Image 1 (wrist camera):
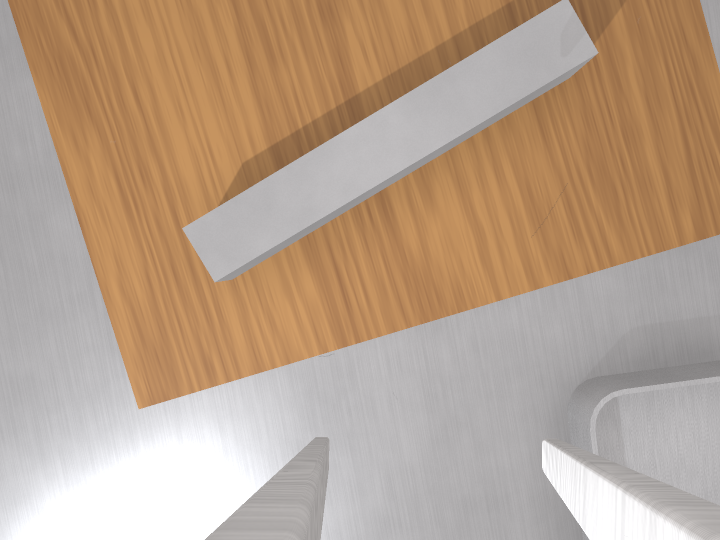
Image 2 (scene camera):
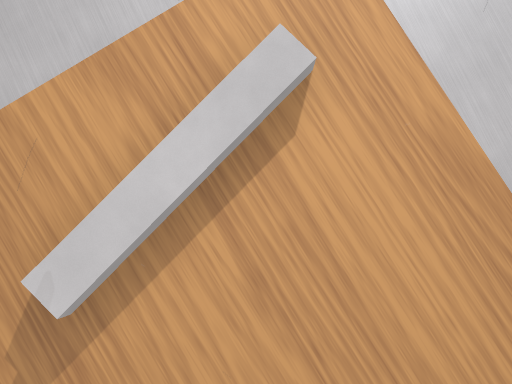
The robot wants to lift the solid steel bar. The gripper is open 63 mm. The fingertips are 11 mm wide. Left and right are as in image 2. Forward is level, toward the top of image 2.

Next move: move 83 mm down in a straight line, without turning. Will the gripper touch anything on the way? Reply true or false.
false
